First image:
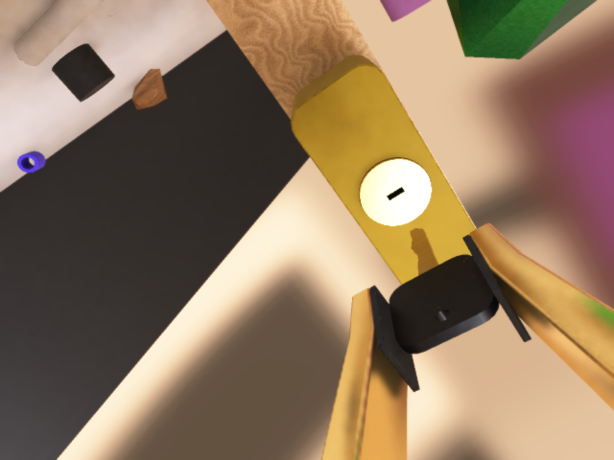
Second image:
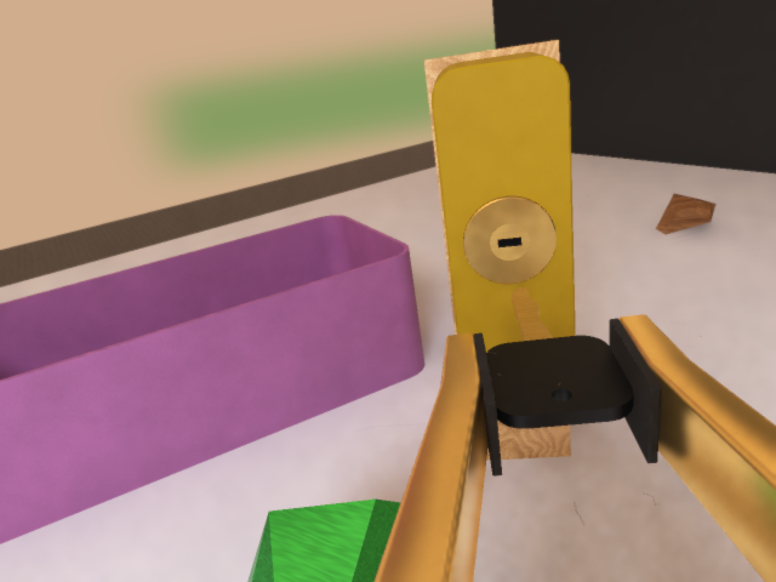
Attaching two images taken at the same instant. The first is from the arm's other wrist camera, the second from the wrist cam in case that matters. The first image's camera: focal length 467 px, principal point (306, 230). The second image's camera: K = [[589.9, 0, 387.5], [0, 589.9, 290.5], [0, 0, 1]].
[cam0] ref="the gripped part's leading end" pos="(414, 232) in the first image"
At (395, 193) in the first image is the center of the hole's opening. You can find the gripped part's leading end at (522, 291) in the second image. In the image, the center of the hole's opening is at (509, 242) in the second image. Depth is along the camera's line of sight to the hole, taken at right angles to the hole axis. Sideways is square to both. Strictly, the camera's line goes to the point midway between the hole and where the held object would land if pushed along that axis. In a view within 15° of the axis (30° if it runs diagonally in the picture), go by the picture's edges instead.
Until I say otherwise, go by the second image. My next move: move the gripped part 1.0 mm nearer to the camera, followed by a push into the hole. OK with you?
Not yet. Swing the gripped part's rear end 2 degrees to the left and 3 degrees nearer to the camera, pivoting on its tip. Then make that move, and push it straight in.
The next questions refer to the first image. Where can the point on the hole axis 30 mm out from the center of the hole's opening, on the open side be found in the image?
(410, 223)
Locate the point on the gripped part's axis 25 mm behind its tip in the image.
(427, 268)
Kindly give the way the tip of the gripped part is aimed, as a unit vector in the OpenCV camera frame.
[0.05, -0.44, 0.90]
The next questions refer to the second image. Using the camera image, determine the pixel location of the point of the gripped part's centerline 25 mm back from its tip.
(538, 336)
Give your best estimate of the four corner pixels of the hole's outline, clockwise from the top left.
(497, 239), (521, 237), (521, 245), (498, 247)
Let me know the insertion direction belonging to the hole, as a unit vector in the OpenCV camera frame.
[0.10, -0.40, 0.91]
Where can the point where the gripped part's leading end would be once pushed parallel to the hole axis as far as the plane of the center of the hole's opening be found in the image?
(509, 245)
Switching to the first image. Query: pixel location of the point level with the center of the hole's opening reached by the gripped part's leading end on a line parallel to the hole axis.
(394, 191)
